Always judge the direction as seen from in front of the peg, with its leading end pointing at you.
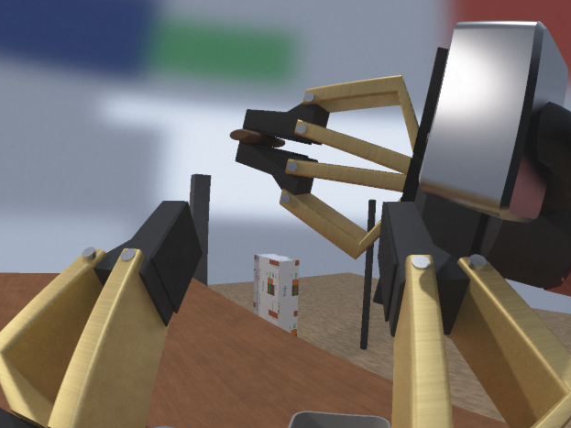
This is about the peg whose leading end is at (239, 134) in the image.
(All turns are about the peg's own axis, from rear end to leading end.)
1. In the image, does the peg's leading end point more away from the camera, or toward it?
toward
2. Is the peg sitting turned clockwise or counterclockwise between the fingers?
counterclockwise
